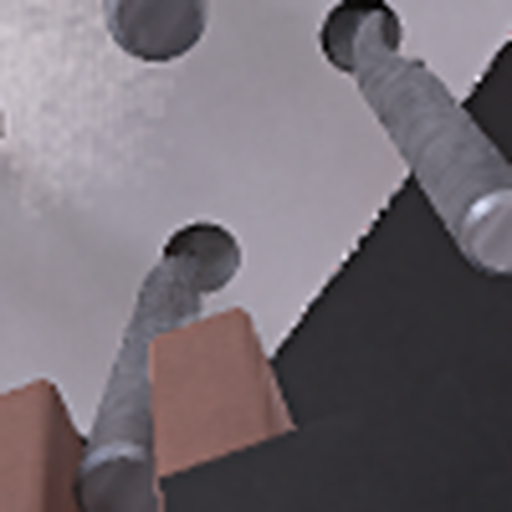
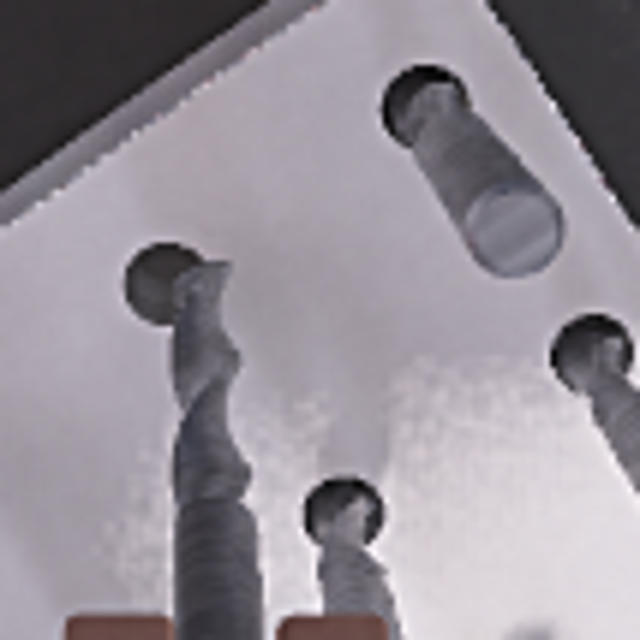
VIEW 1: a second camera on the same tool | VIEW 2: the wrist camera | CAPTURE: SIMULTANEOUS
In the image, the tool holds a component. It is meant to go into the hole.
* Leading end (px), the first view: (175, 279)
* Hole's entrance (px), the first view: (201, 259)
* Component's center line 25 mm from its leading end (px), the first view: (164, 328)
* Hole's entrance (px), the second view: (167, 285)
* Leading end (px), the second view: (202, 278)
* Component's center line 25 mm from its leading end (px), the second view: (209, 415)
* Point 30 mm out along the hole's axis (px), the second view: (156, 372)
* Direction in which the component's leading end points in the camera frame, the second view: [-0.04, -0.67, 0.74]
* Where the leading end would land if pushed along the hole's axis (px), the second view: (202, 276)
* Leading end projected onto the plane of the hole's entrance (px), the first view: (175, 276)

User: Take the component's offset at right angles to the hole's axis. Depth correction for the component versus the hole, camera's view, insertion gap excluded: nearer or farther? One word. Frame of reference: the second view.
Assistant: farther

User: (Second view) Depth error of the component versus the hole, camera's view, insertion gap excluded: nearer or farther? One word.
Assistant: nearer

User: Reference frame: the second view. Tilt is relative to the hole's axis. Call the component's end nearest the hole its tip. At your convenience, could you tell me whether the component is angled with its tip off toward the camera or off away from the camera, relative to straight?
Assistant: Toward

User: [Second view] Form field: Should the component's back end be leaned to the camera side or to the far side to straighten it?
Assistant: The back end should be leaned 16° to the camera side.

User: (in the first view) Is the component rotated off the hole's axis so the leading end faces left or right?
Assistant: Right

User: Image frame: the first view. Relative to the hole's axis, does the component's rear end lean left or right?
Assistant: Left

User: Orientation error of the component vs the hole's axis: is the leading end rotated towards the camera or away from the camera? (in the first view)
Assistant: Away

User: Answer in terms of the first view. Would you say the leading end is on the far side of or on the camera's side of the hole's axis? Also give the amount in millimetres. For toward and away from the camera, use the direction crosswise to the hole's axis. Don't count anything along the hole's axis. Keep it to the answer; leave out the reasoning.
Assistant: 2 mm to the far side

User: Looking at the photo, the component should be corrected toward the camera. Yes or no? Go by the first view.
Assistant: Yes
